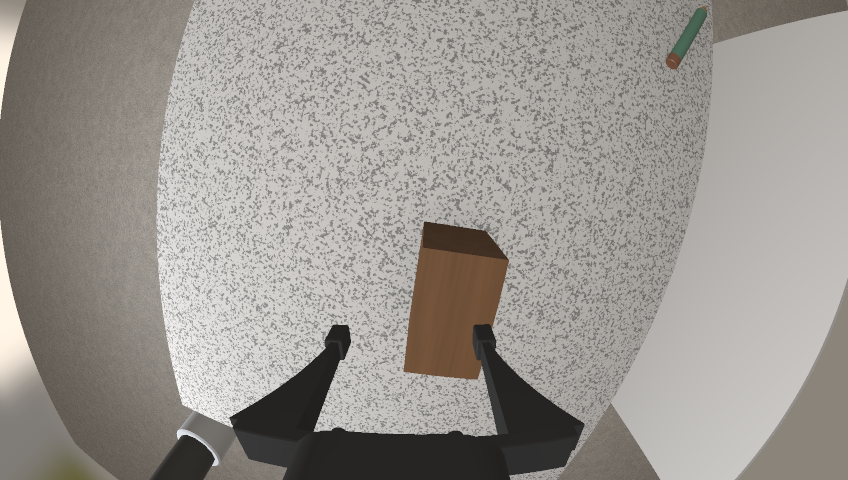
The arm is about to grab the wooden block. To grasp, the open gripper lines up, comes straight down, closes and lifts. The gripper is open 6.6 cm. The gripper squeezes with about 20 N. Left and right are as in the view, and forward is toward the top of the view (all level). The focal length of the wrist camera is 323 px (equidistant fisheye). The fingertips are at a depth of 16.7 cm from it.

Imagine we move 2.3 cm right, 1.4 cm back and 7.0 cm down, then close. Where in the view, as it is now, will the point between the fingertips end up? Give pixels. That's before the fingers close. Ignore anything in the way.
[446, 303]

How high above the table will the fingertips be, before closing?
6.2 cm

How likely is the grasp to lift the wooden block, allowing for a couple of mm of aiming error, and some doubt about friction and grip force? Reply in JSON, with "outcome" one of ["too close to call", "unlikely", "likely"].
{"outcome": "too close to call"}

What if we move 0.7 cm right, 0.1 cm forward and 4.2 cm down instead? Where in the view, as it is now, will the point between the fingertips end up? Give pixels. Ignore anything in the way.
[424, 301]

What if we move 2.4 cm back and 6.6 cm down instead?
[415, 317]

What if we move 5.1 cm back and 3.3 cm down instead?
[414, 373]

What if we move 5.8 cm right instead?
[517, 332]
